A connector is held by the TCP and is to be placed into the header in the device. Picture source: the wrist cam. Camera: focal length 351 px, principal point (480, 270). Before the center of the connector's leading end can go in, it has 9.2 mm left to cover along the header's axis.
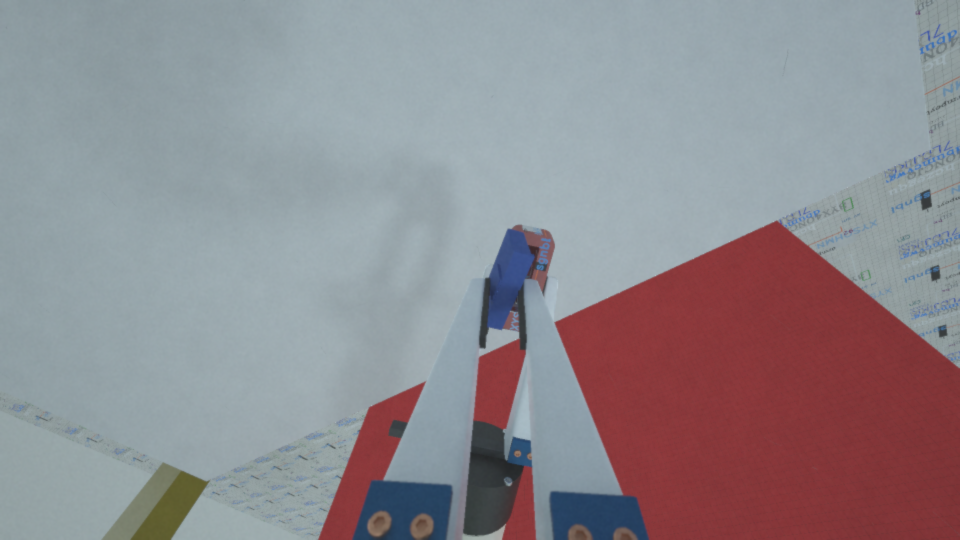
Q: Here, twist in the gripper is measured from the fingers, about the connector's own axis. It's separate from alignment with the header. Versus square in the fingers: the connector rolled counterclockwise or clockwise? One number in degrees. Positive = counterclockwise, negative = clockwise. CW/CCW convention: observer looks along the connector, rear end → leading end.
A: -19

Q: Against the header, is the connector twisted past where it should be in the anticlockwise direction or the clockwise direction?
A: clockwise

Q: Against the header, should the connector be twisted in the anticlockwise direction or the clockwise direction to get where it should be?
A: anticlockwise

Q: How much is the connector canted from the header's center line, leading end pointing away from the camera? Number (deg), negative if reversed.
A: -9

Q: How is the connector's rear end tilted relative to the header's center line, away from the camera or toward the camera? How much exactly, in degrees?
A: away, 9 degrees

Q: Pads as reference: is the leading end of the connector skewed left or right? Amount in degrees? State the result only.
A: left, 6 degrees

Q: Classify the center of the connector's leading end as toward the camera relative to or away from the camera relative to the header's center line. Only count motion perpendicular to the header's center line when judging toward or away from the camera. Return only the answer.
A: toward

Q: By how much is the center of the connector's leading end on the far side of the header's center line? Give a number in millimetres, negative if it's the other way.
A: -12.7

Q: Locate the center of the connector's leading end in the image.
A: (502, 264)

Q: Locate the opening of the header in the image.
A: (522, 280)

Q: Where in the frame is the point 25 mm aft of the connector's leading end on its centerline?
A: (507, 293)

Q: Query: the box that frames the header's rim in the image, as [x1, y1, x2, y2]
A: [506, 243, 540, 313]

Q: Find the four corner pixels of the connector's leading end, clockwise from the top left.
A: (507, 227), (524, 232), (497, 297), (482, 293)

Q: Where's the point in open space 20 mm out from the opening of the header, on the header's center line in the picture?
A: (524, 296)

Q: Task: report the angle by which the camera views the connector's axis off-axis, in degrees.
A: 30 degrees

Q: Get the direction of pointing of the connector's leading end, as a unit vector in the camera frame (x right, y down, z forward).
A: [-0.04, -0.51, 0.86]

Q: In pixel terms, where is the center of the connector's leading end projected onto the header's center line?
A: (523, 287)

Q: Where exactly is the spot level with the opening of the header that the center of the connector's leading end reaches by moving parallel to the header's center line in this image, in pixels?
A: (502, 258)

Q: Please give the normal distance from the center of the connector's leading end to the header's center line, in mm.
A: 16.4 mm
